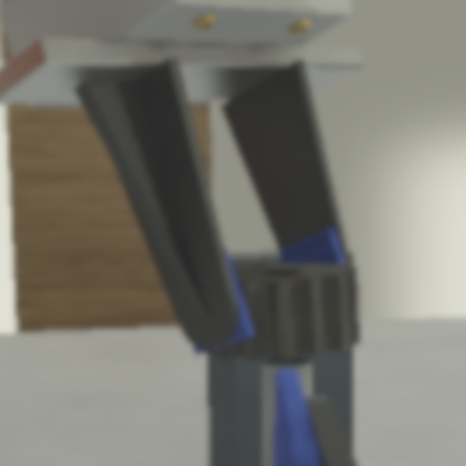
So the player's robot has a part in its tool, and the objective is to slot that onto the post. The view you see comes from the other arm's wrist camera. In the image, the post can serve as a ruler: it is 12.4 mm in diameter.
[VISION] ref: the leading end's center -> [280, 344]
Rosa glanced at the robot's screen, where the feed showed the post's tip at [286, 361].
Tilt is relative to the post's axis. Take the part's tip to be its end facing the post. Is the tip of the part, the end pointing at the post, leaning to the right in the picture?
Yes
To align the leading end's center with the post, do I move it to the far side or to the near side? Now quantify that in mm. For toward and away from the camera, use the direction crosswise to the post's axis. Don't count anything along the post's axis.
Hard to tell from this view: probably between 13.0 mm to the near side and 6.0 mm to the far side. A closer look or another angle would help.
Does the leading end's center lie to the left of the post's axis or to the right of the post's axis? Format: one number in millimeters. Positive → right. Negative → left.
-1.5
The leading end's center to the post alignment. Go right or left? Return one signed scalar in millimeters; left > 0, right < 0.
-1.5
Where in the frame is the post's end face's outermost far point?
[286, 357]
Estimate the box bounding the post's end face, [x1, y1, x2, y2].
[261, 357, 312, 366]
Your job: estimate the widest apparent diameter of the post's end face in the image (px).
50
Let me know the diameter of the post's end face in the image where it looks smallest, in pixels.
10
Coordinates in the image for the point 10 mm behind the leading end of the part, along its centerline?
[278, 303]
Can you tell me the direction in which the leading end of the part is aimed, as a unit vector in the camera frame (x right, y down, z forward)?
[0.07, 0.98, 0.17]
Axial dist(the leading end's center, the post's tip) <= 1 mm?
no
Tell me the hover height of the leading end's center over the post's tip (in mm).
5.0
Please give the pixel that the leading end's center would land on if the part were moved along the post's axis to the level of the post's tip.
[280, 364]
